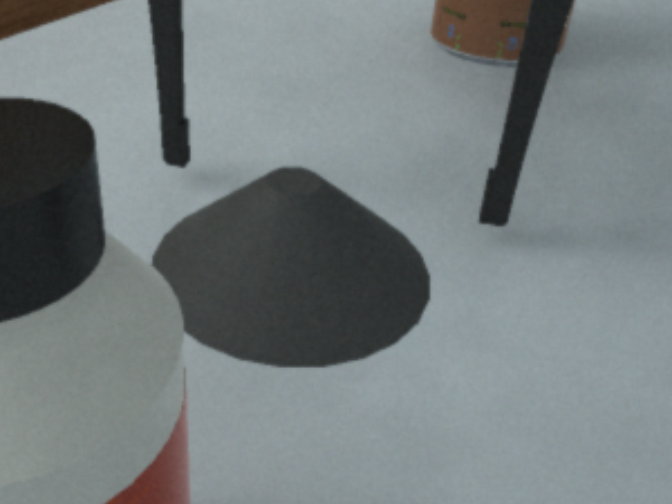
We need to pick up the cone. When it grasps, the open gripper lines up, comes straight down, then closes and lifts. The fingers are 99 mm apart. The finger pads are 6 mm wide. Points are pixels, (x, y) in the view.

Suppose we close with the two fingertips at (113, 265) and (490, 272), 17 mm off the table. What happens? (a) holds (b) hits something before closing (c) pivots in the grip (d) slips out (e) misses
d
